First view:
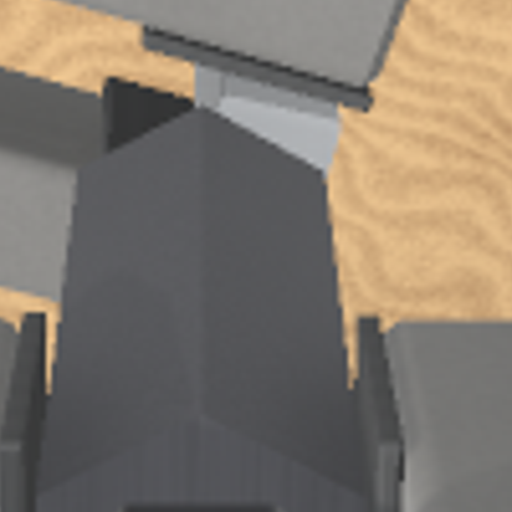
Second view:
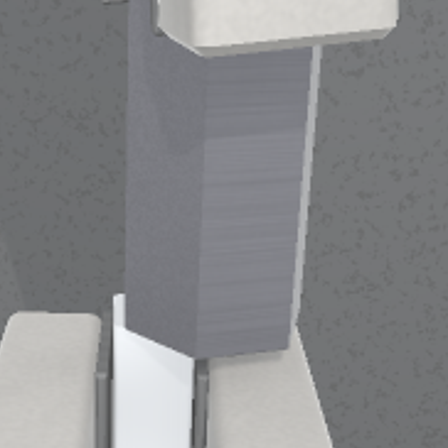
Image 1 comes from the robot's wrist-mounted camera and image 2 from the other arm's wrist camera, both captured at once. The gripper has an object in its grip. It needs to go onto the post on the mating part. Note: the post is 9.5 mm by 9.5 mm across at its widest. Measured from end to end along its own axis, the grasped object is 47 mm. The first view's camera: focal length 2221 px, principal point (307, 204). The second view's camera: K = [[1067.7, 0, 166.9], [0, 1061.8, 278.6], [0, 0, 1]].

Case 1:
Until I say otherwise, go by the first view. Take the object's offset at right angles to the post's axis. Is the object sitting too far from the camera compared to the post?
Yes

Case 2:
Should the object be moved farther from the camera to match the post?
No

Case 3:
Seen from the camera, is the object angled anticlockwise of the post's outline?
Yes

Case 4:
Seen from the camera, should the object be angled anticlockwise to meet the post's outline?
No

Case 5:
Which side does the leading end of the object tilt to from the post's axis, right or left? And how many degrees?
0°
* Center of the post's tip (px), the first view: (267, 163)
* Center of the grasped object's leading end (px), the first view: (201, 233)
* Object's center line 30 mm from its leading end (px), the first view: (200, 428)
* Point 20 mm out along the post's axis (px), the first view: (275, 279)
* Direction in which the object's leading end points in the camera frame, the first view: [-0.04, -0.41, 0.91]
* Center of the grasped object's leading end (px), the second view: (213, 320)
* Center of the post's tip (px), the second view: (153, 309)
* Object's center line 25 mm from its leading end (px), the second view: (224, 112)
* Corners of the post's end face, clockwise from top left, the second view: (113, 294), (189, 294), (196, 326), (115, 326)
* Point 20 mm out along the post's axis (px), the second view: (157, 149)
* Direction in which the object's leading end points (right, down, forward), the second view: [-0.03, 0.92, 0.38]
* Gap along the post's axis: 0.2 mm
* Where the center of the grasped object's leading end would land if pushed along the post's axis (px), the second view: (213, 322)
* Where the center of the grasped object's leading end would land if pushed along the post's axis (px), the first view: (201, 232)
